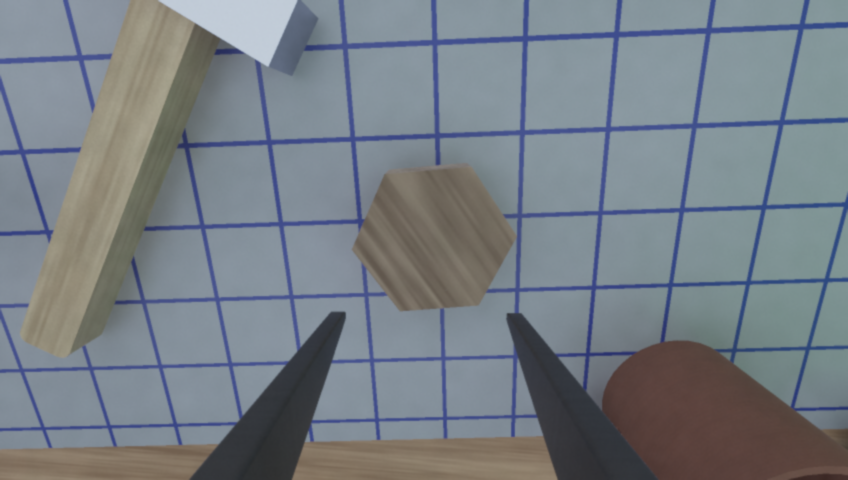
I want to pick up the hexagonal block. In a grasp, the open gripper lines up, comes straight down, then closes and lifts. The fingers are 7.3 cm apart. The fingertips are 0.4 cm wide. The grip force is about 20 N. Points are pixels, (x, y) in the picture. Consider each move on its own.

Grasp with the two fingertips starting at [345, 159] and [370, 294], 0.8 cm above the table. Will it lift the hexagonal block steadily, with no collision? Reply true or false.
false

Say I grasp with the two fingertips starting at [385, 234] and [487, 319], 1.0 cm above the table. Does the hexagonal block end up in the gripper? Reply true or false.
false
